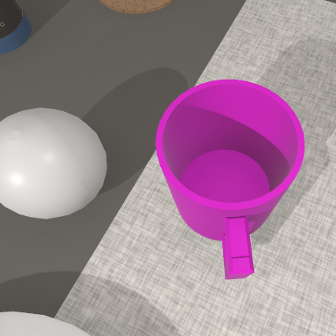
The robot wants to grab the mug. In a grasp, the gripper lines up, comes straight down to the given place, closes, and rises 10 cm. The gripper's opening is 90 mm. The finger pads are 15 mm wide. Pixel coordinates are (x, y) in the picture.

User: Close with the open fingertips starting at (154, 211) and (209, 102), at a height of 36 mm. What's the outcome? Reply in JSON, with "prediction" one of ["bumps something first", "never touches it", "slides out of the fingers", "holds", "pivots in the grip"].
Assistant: {"prediction": "slides out of the fingers"}
